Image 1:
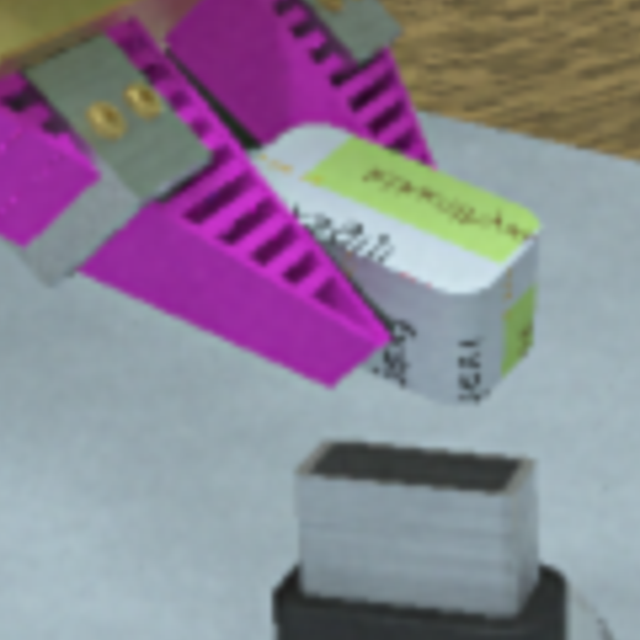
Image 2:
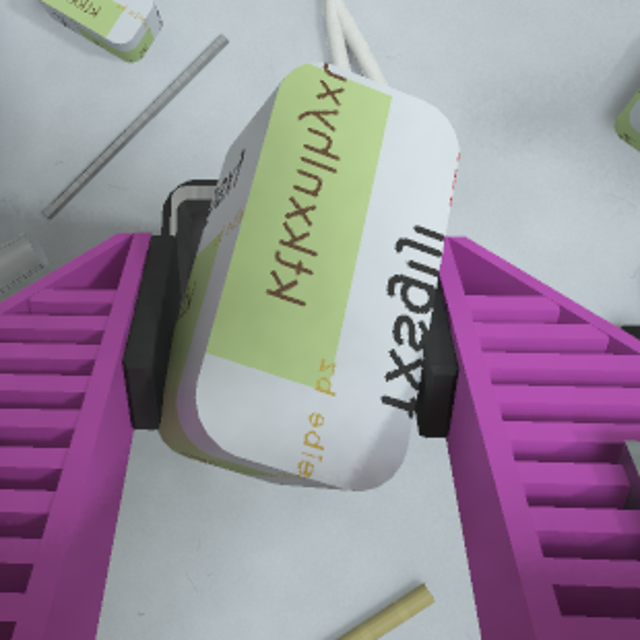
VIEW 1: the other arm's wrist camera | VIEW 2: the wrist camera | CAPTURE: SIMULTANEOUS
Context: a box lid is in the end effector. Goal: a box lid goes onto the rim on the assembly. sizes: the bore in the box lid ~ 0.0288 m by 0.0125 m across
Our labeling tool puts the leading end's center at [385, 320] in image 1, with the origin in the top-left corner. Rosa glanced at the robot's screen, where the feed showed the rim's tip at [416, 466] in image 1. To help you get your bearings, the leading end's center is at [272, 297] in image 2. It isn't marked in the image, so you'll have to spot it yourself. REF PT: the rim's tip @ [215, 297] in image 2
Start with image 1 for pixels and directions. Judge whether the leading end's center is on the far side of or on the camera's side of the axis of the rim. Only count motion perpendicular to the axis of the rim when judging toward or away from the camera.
camera's side
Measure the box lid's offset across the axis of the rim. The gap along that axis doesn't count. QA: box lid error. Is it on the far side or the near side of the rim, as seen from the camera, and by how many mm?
Near side, 6.9 mm
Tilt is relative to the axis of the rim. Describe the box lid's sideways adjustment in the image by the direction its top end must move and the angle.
Left, 2°
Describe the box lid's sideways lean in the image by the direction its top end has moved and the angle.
Right, 2°
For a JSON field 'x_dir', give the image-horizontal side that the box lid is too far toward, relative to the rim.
left
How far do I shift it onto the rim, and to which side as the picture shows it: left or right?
3.0 mm to the right
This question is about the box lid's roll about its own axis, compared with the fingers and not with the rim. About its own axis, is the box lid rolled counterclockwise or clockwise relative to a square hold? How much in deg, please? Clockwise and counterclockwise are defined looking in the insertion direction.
14° clockwise
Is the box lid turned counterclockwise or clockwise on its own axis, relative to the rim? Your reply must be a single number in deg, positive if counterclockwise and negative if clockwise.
-16
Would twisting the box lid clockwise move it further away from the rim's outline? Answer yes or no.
Yes
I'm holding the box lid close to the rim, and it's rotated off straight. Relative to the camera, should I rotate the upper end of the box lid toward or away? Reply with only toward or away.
away
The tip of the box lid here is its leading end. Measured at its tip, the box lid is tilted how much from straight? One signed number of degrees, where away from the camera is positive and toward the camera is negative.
+22°
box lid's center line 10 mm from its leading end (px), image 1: [385, 253]
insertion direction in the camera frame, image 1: [-0.01, 0.93, 0.36]
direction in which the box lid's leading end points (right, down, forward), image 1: [-0.09, 0.74, 0.67]
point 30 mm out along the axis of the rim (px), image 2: [187, 288]
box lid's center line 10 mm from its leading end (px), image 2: [309, 277]
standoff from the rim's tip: 2.17 cm
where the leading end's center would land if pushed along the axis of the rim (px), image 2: [275, 302]
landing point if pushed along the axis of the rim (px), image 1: [392, 491]
